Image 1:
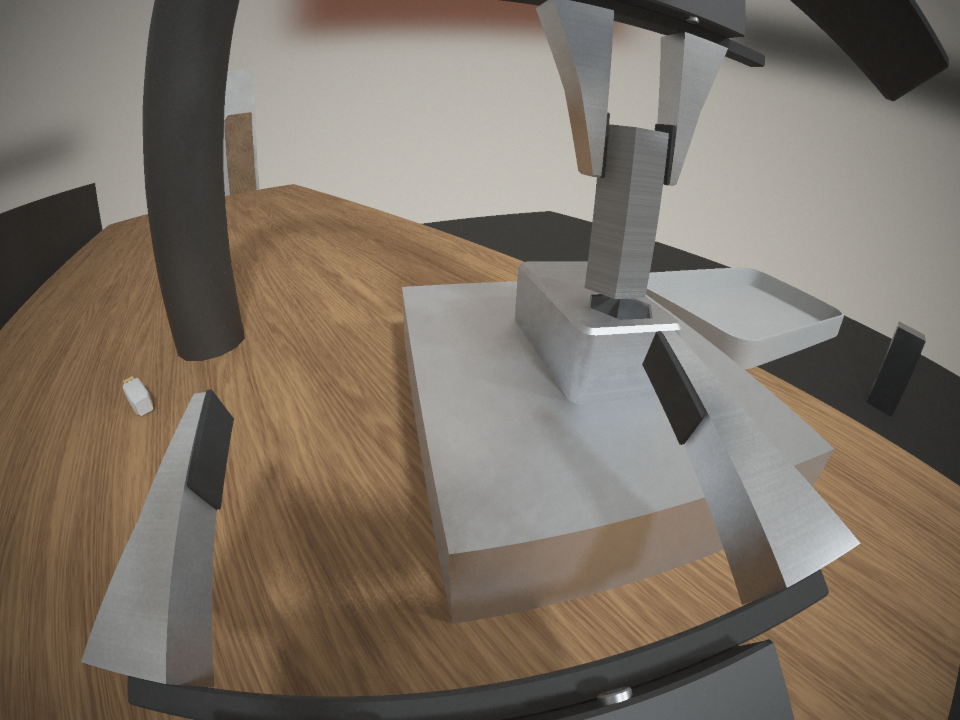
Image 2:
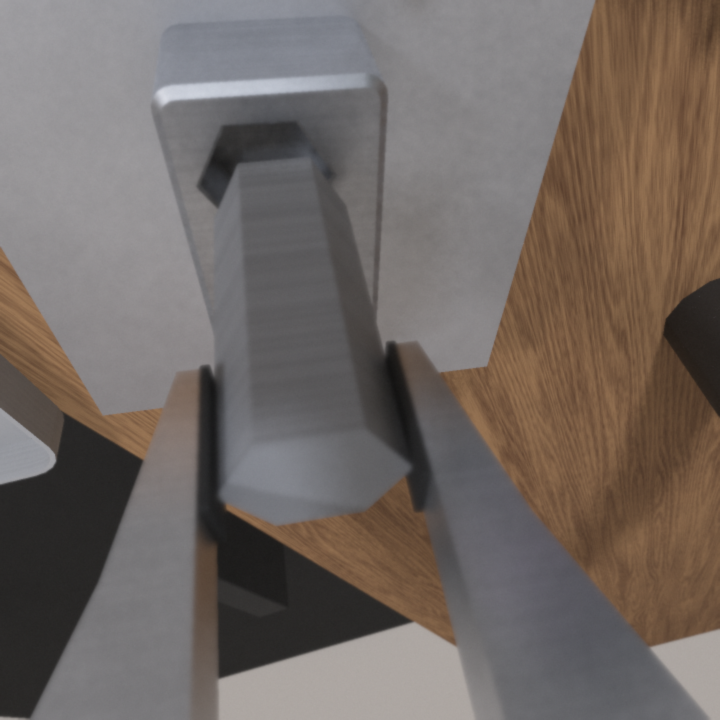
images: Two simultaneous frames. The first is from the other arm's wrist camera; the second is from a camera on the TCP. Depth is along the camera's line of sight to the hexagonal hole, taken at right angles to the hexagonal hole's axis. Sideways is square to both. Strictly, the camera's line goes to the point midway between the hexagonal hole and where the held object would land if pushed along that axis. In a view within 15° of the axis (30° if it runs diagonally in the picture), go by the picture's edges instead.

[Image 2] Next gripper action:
Move the held peg 2.1 mm to the left and 3.5 mm toward the viewer. Then slide it straight in.
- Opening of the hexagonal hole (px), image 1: [620, 305]
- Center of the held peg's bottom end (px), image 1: [615, 287]
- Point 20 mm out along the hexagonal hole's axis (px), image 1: [628, 259]
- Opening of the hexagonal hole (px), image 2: [267, 180]
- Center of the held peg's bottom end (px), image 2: [280, 212]
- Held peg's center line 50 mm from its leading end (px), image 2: [305, 400]
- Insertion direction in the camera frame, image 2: [-0.17, -0.76, 0.63]
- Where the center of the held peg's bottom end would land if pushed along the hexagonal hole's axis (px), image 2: [278, 193]
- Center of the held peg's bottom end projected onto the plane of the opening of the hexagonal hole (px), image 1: [612, 302]
